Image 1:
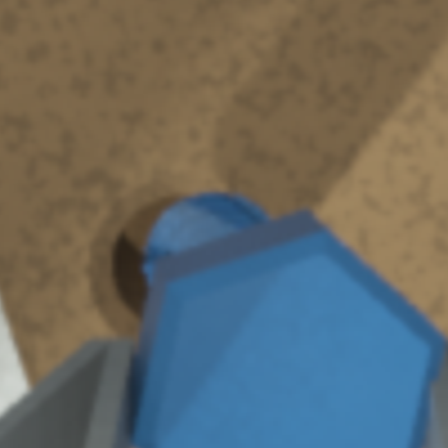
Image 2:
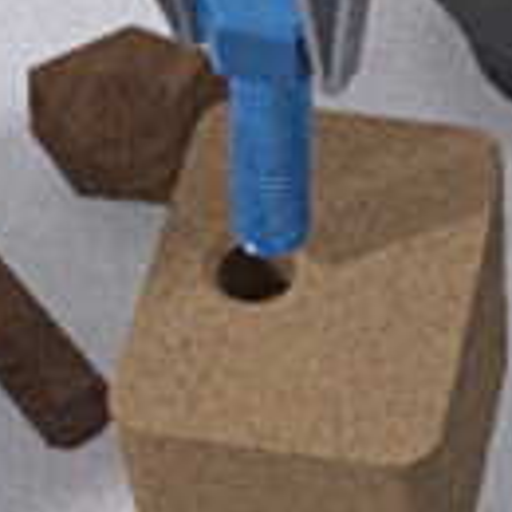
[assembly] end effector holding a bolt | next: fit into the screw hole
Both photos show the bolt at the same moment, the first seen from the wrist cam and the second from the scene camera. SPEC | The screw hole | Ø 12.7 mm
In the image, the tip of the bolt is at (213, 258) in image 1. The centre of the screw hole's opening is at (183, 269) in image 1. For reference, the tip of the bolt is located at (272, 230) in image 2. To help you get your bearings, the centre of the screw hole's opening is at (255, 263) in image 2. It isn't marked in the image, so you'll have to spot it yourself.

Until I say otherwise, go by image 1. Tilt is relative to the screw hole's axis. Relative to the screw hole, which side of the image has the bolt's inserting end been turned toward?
Left
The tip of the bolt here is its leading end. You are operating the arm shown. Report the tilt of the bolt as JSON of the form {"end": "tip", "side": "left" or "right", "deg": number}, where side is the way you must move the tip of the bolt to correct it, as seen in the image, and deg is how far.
{"end": "tip", "side": "right", "deg": 4}
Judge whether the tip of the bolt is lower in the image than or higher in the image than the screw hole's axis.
higher
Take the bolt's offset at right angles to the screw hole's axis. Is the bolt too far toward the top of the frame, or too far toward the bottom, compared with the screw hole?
Too far toward the top
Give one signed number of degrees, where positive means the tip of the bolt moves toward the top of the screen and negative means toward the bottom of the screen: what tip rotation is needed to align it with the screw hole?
3
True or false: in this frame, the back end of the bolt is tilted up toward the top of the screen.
True
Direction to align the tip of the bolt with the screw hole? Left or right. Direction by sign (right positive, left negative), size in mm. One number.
-2.4
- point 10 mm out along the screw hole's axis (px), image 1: (185, 297)
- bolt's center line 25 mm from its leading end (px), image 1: (246, 315)
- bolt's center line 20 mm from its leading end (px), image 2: (272, 140)
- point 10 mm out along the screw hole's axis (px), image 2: (248, 221)
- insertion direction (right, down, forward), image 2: [0.00, 0.57, 0.83]
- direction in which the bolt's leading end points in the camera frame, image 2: [-0.09, 0.57, 0.81]
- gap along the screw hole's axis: 6.7 mm
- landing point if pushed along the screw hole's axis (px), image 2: (276, 258)
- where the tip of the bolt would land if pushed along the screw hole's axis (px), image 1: (211, 241)
